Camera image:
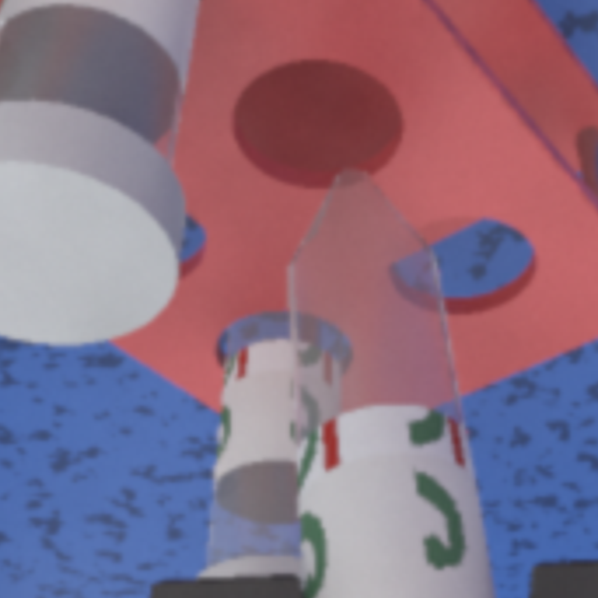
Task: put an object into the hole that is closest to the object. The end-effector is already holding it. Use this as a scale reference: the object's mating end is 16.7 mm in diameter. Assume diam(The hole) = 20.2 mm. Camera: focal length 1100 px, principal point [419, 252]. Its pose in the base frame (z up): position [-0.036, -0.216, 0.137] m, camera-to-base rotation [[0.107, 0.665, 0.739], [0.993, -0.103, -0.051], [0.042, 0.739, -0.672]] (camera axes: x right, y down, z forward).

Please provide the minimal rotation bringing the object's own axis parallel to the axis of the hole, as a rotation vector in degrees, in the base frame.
[4, 0, 0]

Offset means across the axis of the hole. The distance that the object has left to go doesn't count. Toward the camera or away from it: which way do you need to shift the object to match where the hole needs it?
Toward

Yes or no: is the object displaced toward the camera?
No

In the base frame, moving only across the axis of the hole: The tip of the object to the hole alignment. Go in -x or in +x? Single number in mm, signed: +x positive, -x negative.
-6.9

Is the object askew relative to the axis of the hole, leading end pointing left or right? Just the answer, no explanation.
Left

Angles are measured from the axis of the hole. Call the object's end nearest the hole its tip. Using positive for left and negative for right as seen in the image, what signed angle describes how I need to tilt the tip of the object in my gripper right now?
-4.5°

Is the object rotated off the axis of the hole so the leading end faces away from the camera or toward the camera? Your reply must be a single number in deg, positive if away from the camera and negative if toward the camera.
0.5

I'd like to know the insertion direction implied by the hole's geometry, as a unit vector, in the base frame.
[0.00, 0.00, -1.00]
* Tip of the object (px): [352, 181]
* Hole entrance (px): [318, 127]
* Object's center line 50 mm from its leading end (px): [395, 562]
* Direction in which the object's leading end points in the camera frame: [-0.12, -0.73, 0.67]
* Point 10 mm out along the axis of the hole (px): [316, 187]
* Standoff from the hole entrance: 2.5 mm
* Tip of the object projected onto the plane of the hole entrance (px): [352, 167]
